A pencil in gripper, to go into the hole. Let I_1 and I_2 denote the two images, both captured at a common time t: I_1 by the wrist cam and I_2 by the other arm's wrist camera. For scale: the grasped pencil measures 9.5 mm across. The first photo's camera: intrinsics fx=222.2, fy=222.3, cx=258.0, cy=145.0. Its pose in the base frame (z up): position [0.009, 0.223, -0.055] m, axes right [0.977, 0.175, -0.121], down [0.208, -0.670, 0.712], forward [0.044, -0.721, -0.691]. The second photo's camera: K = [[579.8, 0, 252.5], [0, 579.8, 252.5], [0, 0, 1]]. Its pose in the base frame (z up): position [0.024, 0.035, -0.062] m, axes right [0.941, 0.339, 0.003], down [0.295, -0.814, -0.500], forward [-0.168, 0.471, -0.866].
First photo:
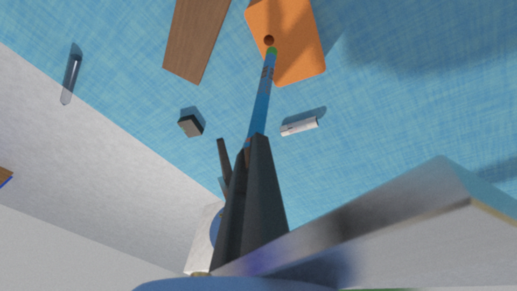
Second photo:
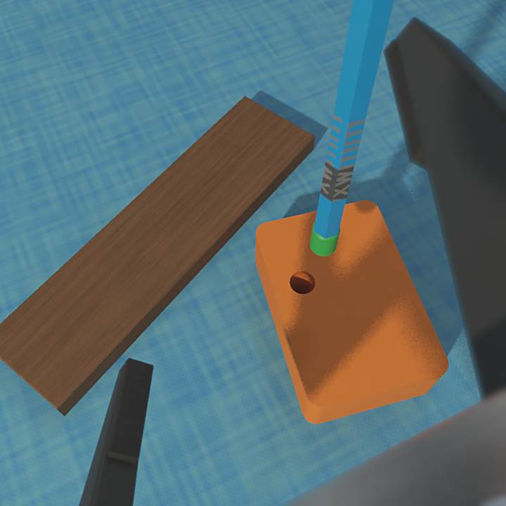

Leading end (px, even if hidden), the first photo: [271, 51]
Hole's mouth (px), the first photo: [268, 40]
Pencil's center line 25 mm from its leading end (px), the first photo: [269, 65]
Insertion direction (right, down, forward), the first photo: [0.12, -0.71, 0.69]
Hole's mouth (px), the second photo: [302, 282]
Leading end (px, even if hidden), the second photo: [322, 246]
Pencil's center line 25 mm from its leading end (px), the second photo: [330, 206]
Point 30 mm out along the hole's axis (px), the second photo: [308, 244]
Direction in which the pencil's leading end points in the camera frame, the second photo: [0.00, 0.50, 0.87]
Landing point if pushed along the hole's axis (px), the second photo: [315, 281]
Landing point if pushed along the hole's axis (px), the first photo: [274, 39]
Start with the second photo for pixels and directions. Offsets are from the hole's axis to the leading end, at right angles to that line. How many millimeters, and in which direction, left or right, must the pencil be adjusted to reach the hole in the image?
5.0 mm, left
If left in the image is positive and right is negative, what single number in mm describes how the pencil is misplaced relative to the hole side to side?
-5.0 mm
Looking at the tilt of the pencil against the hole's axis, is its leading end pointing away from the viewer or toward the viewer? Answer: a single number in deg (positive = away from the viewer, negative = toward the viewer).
0
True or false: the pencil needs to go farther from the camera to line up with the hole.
False
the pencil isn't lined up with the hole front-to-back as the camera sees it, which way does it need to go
forward, toward the camera
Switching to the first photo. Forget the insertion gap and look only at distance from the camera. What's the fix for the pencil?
Move it away from the camera.
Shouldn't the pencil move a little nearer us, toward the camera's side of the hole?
No
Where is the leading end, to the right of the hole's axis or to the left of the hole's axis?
Right
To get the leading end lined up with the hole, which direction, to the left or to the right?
Left
